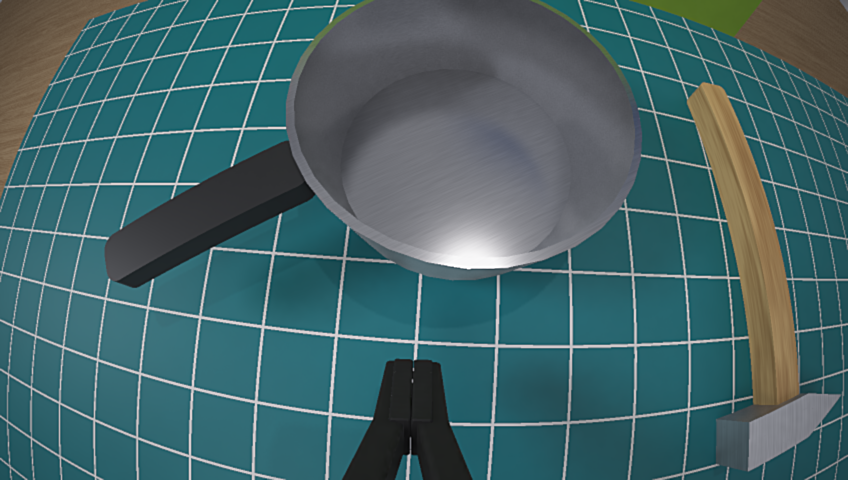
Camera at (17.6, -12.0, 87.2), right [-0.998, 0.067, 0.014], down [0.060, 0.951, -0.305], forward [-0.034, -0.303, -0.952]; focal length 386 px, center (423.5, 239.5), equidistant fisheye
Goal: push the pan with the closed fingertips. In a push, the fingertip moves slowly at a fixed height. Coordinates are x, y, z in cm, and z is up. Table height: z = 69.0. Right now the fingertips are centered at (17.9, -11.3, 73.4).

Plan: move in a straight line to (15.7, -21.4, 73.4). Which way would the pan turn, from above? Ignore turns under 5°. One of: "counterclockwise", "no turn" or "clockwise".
no turn
